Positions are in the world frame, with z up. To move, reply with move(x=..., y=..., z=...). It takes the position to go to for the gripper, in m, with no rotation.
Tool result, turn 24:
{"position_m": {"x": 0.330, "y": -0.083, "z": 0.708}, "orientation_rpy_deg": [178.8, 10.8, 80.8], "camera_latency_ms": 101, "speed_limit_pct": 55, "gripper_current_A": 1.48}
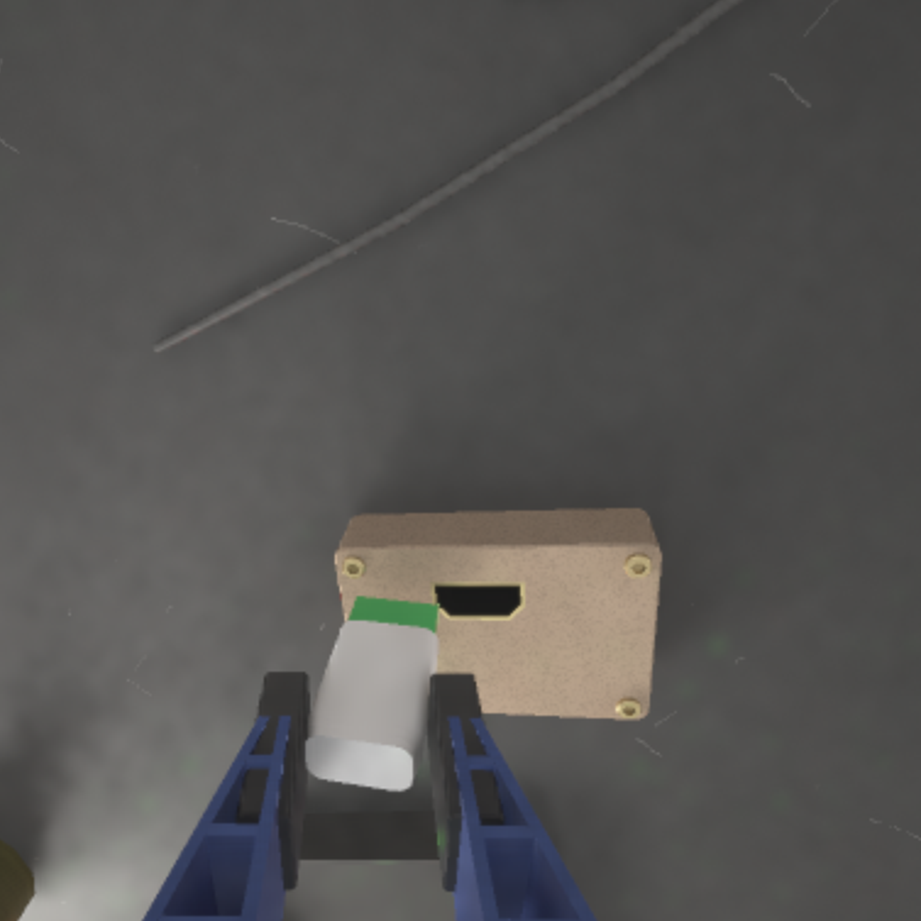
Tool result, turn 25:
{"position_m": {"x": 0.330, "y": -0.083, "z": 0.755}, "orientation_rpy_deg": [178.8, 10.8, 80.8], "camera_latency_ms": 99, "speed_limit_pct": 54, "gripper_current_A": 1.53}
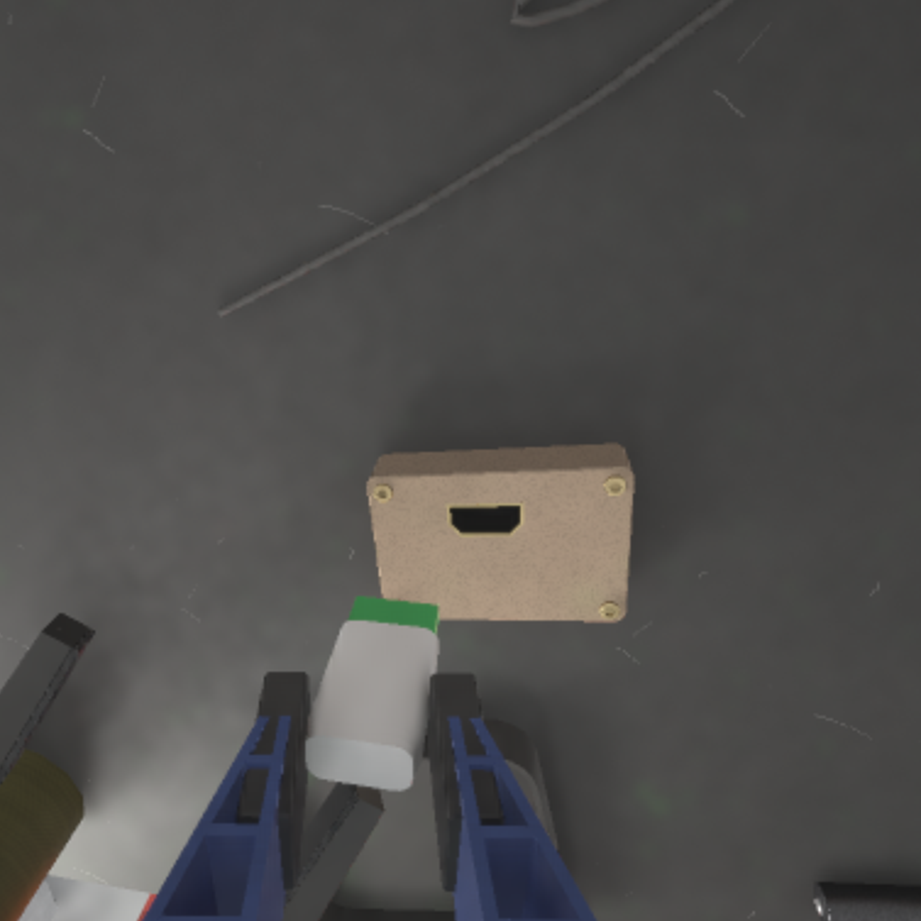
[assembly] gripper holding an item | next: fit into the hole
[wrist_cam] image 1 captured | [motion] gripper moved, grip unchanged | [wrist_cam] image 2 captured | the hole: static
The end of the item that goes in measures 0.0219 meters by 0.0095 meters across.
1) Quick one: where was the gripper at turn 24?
{"x": 0.330, "y": -0.083, "z": 0.708}
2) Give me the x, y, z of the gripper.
{"x": 0.330, "y": -0.083, "z": 0.755}
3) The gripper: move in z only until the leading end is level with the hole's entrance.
move(x=0.330, y=-0.083, z=0.702)
